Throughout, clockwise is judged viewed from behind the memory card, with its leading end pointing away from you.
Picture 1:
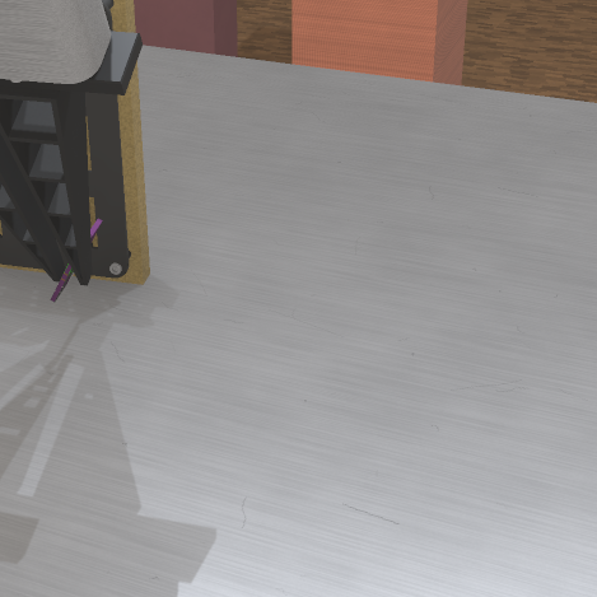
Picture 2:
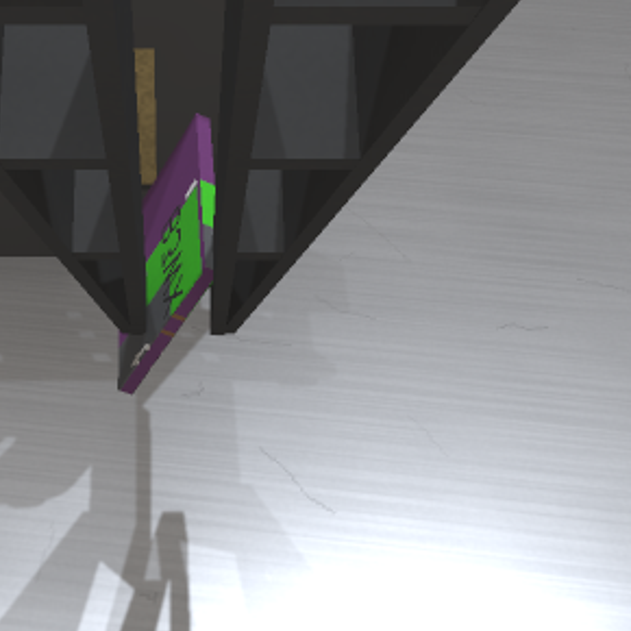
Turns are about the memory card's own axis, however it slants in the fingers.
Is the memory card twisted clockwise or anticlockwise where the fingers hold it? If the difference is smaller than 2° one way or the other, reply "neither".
clockwise
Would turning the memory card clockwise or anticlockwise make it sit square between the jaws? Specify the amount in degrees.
27° anticlockwise
